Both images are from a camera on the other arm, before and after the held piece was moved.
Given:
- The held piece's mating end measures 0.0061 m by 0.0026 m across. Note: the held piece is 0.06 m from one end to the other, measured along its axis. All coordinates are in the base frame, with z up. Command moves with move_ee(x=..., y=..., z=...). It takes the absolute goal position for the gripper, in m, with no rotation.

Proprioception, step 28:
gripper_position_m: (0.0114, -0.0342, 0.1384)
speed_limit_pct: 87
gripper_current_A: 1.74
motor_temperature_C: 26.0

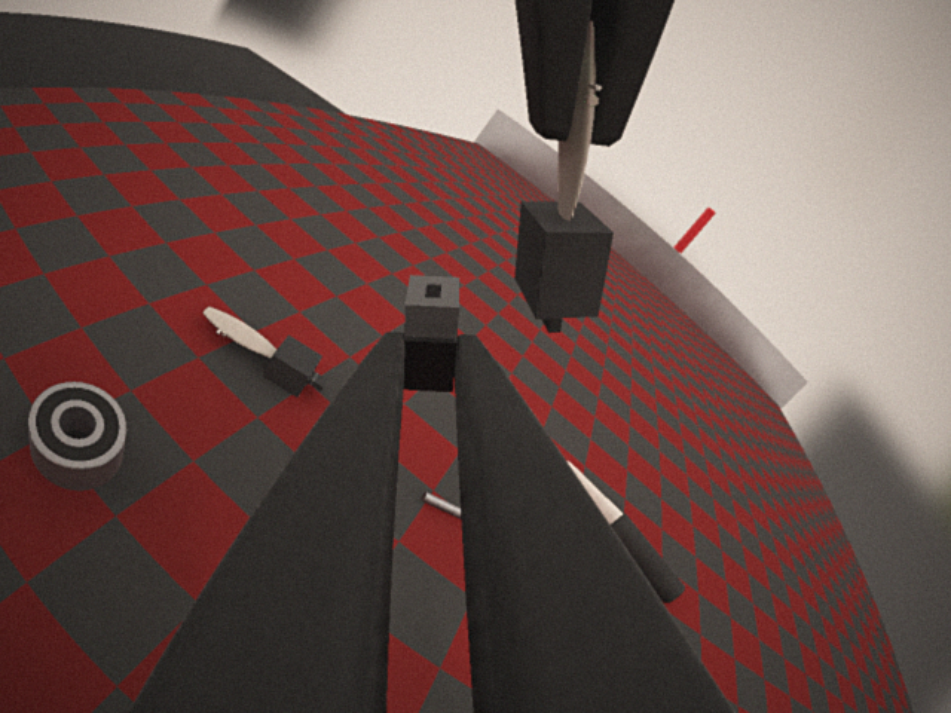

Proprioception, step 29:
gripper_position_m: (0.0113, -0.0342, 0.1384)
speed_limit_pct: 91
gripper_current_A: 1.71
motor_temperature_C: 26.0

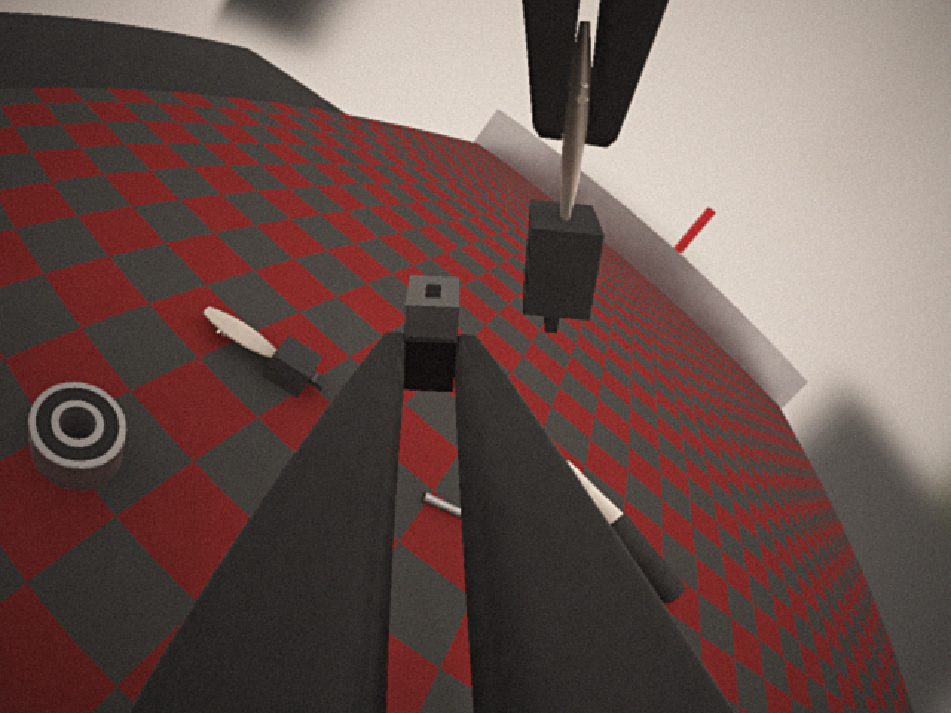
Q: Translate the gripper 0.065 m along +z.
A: move_ee(x=0.0113, y=-0.0342, z=0.2034)
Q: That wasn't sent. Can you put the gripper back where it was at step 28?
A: move_ee(x=0.0114, y=-0.0342, z=0.1384)
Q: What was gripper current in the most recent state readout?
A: 1.71 A
